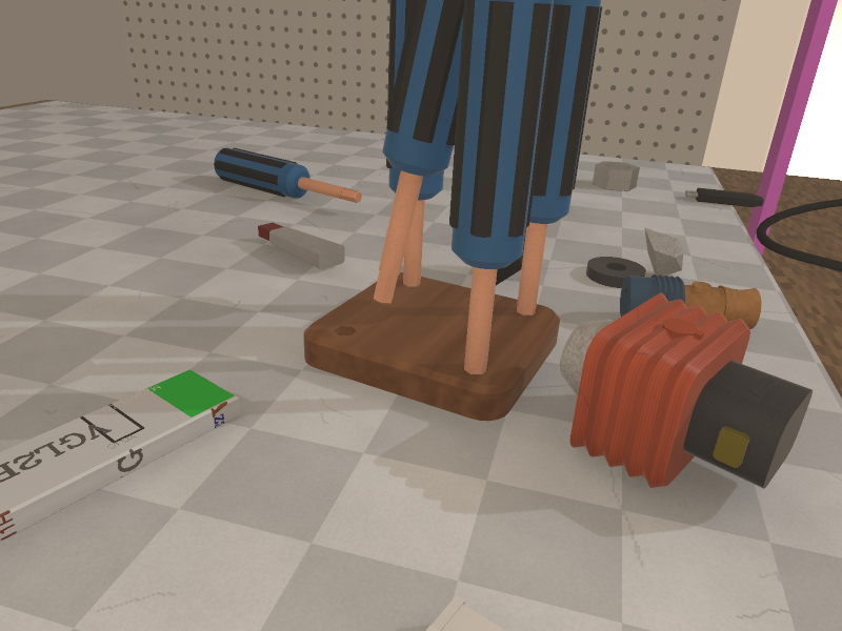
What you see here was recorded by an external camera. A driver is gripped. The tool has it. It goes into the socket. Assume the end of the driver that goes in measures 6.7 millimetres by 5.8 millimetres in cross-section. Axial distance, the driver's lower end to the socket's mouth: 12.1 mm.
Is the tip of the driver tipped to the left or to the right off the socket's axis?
Left
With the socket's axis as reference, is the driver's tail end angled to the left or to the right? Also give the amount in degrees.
Right, 11 degrees
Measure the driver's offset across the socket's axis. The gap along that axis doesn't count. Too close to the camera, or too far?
Too close.
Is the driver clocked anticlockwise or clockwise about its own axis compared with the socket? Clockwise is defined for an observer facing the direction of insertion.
Anticlockwise
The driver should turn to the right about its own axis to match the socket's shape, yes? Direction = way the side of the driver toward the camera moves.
No
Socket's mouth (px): [345, 330]
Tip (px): [382, 299]
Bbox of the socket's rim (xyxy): [334, 326, 355, 335]
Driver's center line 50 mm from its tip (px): [419, 142]
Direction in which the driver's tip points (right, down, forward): [-0.23, 0.88, 0.42]
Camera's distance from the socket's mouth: 21.1 cm
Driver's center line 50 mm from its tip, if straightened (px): [386, 138]
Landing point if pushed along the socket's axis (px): [381, 333]
